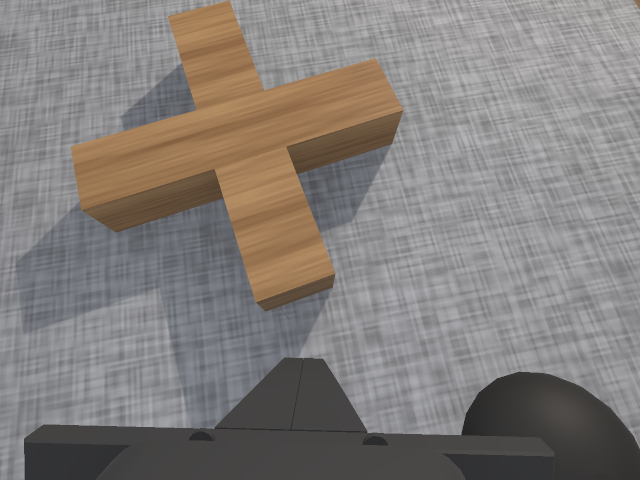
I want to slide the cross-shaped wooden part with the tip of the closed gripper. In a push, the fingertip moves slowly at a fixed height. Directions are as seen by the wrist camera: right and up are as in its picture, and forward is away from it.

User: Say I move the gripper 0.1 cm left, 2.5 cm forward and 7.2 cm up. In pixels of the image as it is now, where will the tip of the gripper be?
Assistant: [303, 181]

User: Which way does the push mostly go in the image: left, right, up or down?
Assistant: up

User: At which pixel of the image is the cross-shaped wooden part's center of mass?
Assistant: [246, 145]

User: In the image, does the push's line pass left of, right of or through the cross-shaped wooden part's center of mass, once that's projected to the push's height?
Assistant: Right of it

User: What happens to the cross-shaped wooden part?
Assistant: It slides, and turns counterclockwise by about 15° (seen from above).
